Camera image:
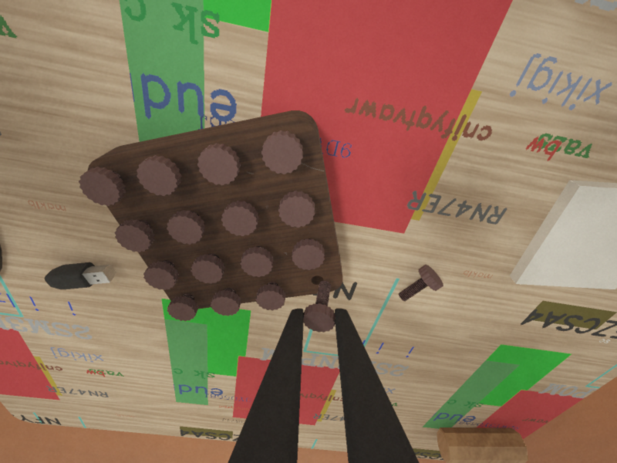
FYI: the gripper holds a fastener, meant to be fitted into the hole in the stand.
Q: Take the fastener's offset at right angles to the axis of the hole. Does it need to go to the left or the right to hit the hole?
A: left
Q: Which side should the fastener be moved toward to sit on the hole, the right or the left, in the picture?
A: left
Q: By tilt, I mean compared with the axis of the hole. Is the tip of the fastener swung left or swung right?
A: It's swung right.
